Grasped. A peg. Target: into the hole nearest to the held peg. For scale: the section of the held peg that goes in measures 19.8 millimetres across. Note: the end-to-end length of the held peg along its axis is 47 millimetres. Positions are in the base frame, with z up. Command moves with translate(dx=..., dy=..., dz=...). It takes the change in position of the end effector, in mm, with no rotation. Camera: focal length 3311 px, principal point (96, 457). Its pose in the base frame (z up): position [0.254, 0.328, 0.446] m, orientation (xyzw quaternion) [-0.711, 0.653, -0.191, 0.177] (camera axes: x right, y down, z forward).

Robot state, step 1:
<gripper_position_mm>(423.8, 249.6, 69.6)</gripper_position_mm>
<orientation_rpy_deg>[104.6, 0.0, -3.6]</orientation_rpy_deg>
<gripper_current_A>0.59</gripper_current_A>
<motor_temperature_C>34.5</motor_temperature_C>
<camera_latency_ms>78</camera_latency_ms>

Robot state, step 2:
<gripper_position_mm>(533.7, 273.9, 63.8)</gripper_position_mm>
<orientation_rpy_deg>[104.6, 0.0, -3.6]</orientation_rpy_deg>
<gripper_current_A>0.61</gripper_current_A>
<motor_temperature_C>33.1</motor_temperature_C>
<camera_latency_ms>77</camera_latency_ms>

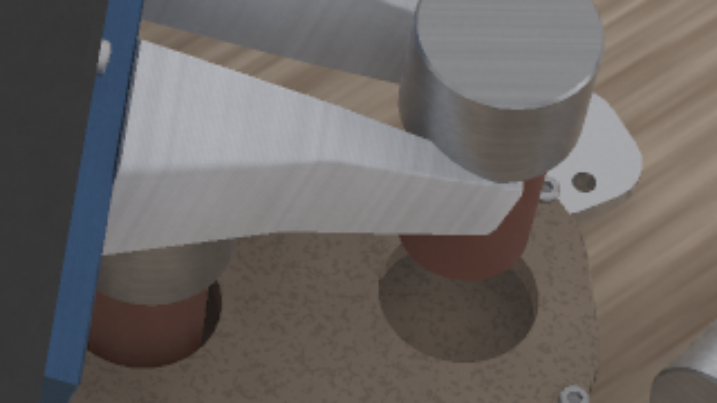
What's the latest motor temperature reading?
33.1 C
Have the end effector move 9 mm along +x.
translate(dx=9.0, dy=0.0, dz=0.0)
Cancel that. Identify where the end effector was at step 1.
(423.8, 249.6, 69.6)
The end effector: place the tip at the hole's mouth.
translate(dx=0.0, dy=-1.9, dz=-18.6)
